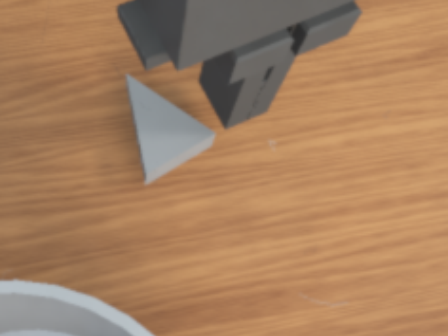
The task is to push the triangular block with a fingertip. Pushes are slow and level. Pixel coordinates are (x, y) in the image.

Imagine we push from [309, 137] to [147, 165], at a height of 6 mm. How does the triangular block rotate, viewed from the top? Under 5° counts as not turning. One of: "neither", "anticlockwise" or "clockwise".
clockwise
